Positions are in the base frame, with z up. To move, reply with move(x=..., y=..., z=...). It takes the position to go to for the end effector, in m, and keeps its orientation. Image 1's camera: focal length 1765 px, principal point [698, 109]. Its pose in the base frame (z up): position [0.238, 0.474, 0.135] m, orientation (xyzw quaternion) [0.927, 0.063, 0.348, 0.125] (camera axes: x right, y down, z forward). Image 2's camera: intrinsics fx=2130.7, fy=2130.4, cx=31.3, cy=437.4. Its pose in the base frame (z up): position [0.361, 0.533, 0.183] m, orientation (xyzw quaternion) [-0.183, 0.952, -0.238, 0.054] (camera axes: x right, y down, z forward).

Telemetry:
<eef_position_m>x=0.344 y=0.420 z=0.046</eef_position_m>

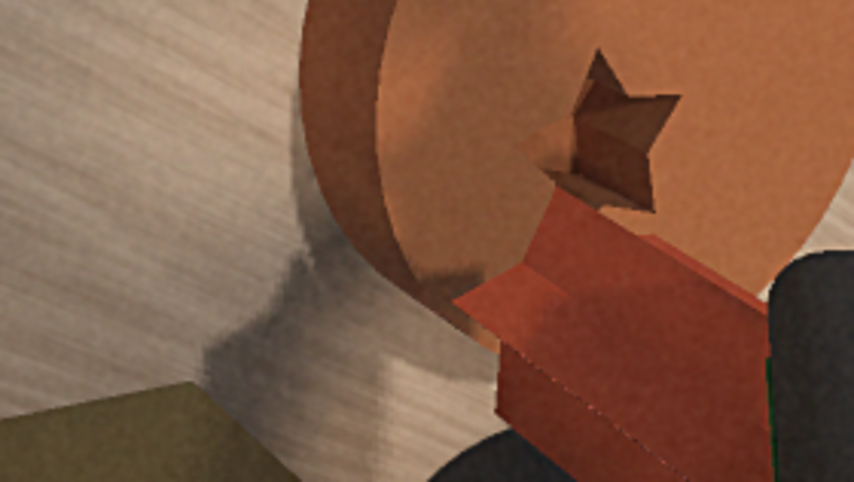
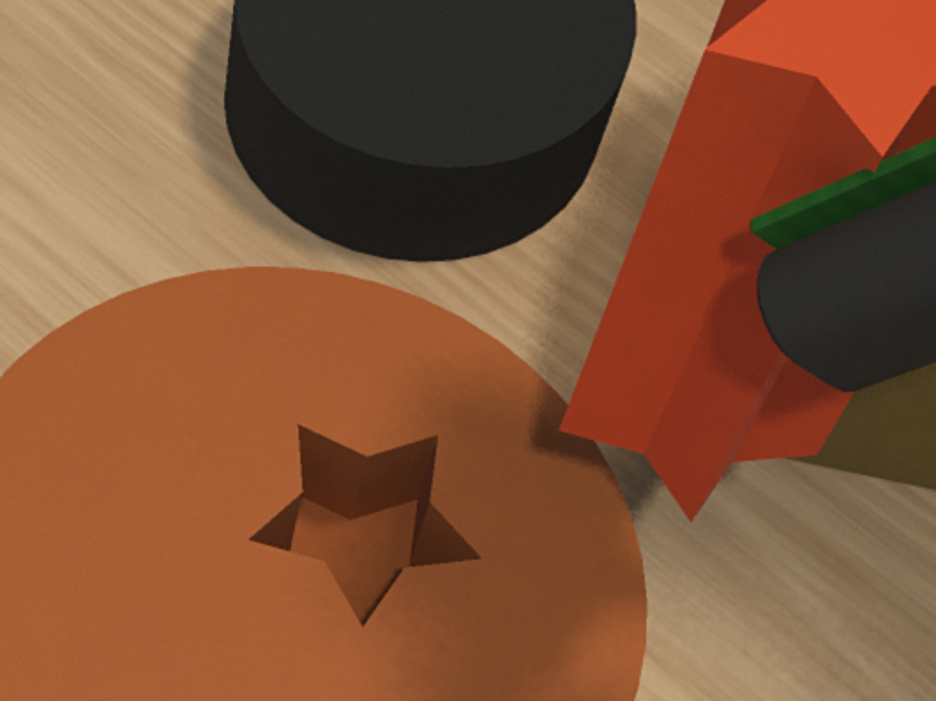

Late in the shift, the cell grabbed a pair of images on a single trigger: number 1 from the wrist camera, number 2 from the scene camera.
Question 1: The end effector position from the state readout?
x=0.344 y=0.420 z=0.046
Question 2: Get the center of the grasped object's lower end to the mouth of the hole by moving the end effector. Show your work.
Now at x=0.344 y=0.420 z=0.046
Move by x=0.026 y=0.007 z=-0.029
x: 0.344 + 0.026 = 0.370
y: 0.420 + 0.007 = 0.427
z: 0.046 - 0.029 = 0.017
So: move(x=0.370, y=0.427, z=0.017)
